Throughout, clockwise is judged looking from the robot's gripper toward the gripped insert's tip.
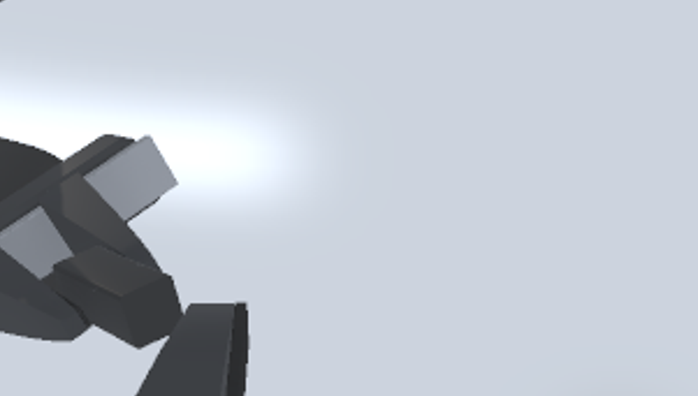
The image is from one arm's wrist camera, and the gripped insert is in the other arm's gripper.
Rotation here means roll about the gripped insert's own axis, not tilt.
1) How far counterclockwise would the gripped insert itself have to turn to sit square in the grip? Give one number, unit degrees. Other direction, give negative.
-14

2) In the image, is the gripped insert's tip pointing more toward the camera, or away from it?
toward

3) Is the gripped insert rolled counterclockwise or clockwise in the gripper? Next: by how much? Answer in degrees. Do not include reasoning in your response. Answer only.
counterclockwise, 14°
